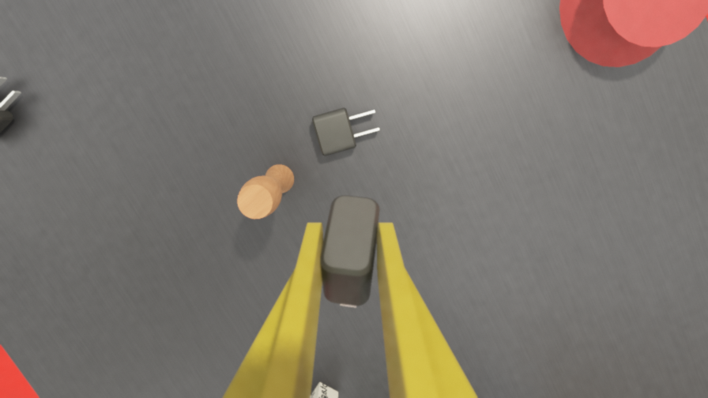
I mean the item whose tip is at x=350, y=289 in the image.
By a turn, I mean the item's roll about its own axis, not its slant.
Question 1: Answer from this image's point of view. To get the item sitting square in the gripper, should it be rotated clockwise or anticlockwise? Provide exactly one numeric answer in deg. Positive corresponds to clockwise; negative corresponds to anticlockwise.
-8.2
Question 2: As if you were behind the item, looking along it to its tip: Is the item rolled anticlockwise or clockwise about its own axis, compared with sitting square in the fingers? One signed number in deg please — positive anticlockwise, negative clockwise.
-8.2
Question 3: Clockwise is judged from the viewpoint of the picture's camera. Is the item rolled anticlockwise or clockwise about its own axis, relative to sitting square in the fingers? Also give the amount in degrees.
Clockwise, 8.2°
